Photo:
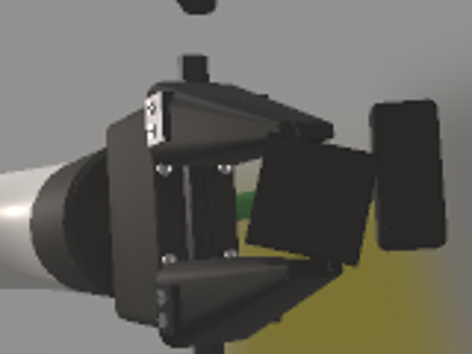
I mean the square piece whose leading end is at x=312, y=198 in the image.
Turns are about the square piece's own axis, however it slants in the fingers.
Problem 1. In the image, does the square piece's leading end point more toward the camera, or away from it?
Toward
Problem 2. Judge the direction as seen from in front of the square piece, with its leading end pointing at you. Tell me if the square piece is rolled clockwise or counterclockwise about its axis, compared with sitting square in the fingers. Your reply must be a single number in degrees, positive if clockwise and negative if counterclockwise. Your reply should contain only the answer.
15
